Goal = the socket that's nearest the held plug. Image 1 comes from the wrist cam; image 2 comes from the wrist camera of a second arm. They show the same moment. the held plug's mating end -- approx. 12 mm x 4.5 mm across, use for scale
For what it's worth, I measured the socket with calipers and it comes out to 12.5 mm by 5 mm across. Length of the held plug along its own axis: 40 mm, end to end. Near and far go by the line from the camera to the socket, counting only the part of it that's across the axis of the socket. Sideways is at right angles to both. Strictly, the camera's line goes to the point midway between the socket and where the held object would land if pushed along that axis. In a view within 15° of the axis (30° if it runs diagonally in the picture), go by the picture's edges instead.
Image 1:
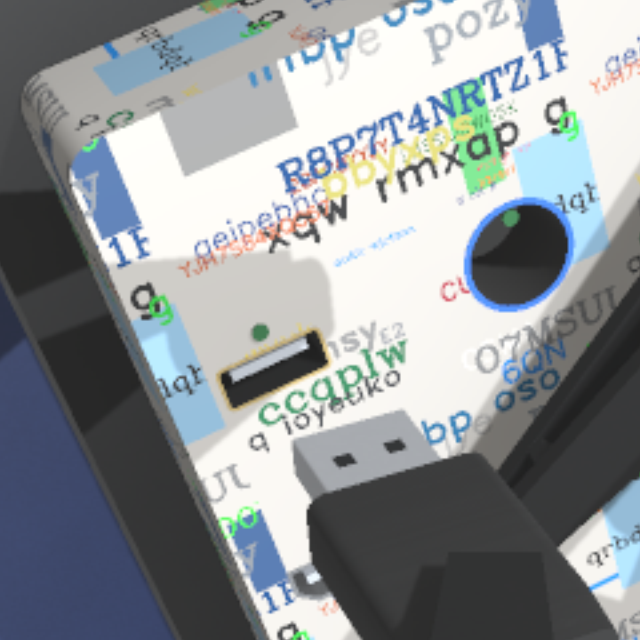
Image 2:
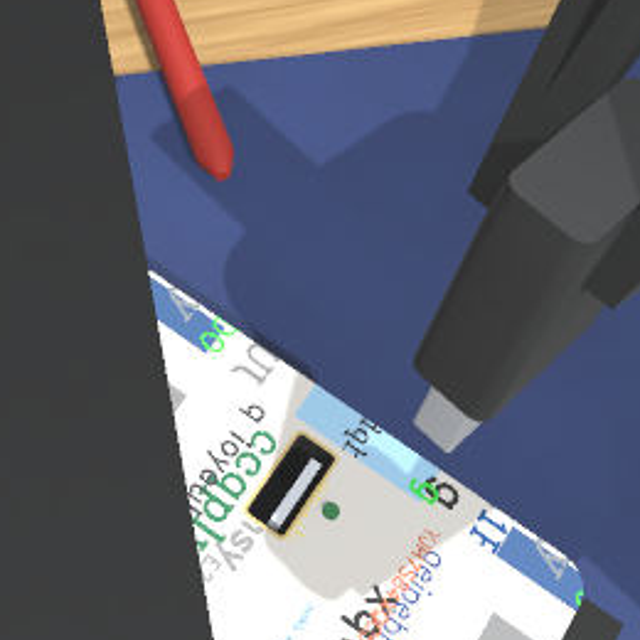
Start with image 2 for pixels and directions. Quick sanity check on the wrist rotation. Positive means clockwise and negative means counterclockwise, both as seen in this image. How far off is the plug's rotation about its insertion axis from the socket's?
12°
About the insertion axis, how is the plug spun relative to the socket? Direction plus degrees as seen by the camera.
CW 12°
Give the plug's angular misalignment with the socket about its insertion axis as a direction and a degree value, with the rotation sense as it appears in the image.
clockwise 12 deg
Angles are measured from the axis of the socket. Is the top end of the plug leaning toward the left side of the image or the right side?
Left side
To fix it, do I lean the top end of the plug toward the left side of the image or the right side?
Right side
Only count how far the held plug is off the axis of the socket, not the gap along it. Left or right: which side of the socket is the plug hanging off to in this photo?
right
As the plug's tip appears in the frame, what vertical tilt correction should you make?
Tip tilted up
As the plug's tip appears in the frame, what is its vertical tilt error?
Tip tilted down
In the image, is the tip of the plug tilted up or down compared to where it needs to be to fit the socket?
down
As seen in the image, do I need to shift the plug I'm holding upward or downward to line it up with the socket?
upward
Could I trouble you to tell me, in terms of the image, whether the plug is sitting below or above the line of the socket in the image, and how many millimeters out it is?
Below, 5 mm
